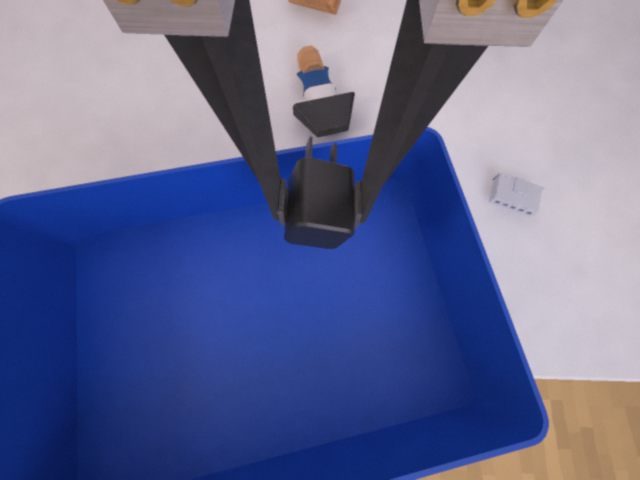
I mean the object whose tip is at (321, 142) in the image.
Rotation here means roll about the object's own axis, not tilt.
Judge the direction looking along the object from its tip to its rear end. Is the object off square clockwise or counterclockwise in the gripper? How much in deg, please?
18° counterclockwise

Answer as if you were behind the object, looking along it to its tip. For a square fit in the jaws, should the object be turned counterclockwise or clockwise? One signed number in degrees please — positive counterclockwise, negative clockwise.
18
